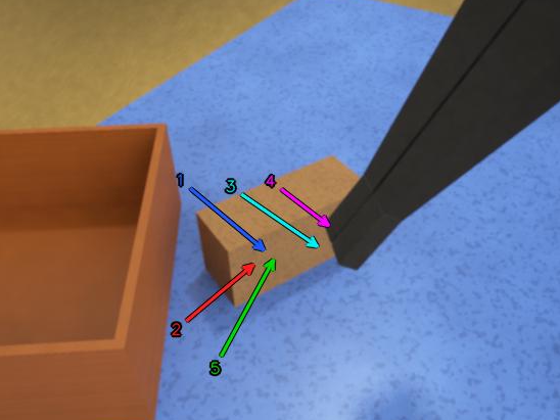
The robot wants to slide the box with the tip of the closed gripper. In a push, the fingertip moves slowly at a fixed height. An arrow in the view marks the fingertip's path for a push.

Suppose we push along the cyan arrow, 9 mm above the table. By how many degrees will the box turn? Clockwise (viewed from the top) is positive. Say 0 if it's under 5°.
47
